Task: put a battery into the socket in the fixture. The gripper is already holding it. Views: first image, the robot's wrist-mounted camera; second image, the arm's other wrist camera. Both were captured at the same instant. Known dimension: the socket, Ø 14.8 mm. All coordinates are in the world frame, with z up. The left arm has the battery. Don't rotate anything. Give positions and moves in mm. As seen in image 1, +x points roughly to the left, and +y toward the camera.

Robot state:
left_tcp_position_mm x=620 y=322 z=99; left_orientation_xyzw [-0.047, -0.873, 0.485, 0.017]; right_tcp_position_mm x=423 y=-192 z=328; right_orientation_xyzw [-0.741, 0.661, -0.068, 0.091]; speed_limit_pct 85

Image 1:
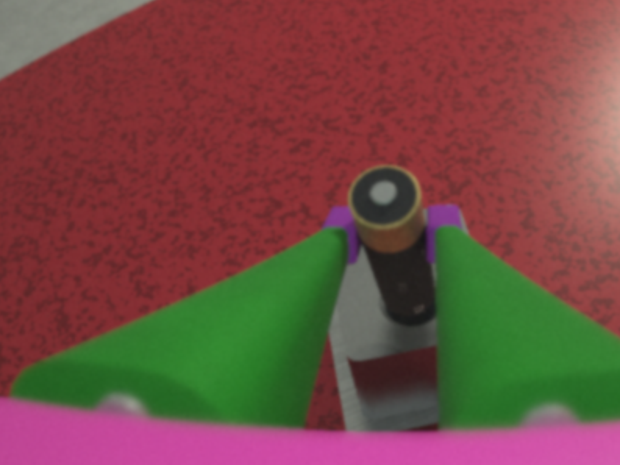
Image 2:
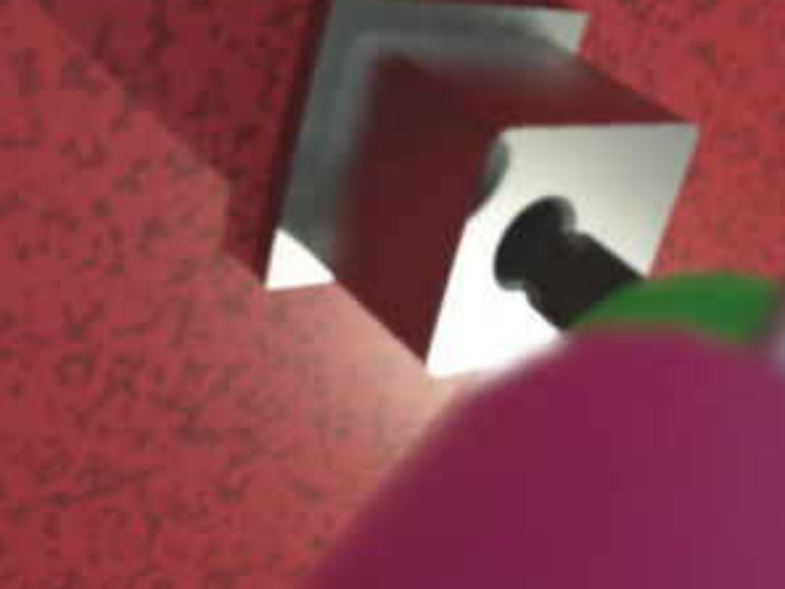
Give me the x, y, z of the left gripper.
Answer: x=620 y=322 z=99
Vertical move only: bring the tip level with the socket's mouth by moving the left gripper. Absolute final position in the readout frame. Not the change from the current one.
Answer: x=620 y=322 z=89
